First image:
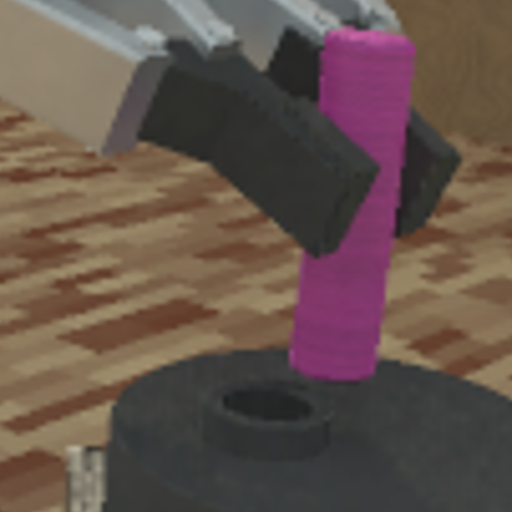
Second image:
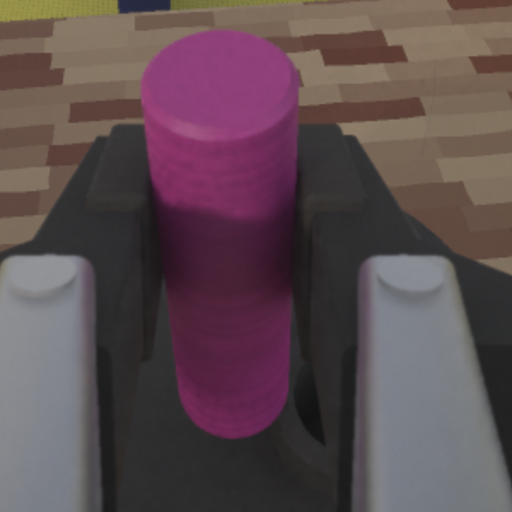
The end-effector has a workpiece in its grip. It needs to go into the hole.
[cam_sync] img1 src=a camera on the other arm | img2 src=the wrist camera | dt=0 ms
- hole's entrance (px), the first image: x=267, y=400
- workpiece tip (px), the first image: x=331, y=369
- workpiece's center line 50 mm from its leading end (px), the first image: x=368, y=58
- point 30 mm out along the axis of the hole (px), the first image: x=288, y=213
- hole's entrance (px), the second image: x=349, y=393
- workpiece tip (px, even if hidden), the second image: x=233, y=384
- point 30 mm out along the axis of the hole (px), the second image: x=372, y=249
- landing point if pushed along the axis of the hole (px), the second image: x=233, y=392
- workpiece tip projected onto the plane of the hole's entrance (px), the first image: x=330, y=381

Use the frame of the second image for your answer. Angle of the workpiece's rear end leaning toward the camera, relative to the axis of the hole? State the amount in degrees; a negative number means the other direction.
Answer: 0.9

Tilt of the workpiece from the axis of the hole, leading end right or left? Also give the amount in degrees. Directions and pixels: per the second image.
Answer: right, 1.0 deg
